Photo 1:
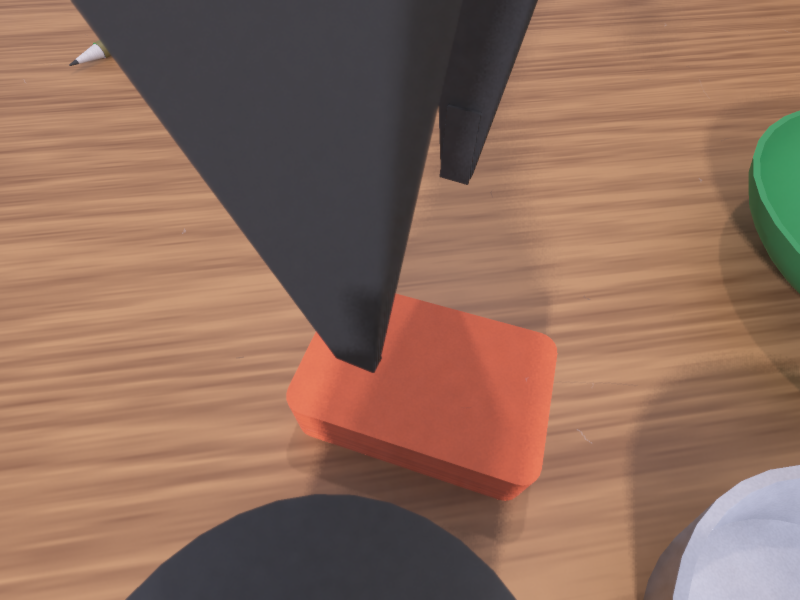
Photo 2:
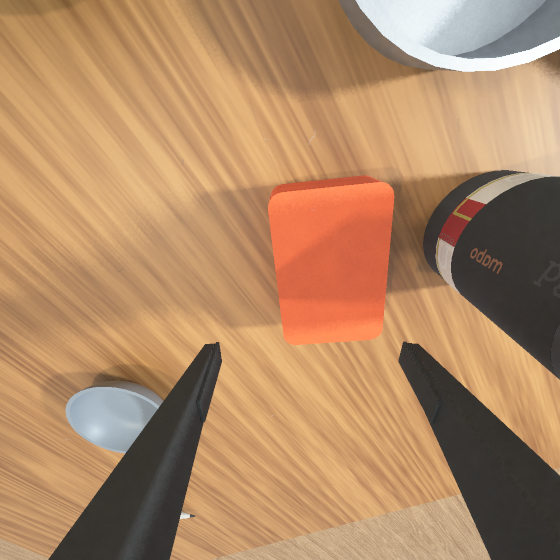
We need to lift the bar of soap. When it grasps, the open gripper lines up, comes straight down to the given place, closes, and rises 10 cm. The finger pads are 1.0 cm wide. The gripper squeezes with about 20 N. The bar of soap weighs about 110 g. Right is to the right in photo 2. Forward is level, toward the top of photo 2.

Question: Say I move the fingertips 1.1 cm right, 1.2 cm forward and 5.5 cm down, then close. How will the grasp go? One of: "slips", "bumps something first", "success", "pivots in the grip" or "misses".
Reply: success

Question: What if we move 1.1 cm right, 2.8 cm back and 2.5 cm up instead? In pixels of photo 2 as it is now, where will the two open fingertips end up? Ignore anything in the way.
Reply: (244, 458) and (441, 459)

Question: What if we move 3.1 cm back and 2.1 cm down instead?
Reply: (235, 369) and (372, 369)

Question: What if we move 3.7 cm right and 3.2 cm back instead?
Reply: (307, 406) and (466, 406)

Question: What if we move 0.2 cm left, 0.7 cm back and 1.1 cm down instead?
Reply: (223, 345) and (382, 345)

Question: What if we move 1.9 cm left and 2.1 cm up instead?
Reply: (150, 395) and (366, 395)

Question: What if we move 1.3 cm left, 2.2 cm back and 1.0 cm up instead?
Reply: (188, 410) and (365, 410)

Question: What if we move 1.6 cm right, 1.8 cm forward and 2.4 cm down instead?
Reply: (263, 285) and (423, 284)

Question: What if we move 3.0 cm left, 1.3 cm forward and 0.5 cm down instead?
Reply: (146, 316) and (326, 315)
